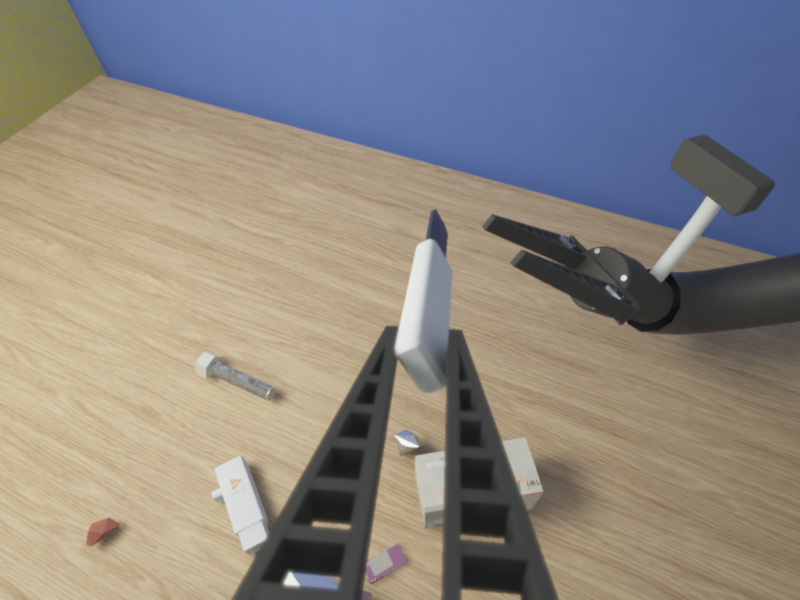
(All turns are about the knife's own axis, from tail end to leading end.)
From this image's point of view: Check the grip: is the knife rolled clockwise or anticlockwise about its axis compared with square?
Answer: anticlockwise

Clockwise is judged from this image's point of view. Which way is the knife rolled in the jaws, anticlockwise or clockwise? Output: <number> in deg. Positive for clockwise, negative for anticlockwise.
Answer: -30.7

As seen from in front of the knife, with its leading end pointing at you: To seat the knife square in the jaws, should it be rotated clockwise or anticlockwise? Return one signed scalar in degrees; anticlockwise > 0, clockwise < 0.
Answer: +30.7

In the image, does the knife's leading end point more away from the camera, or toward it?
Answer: away
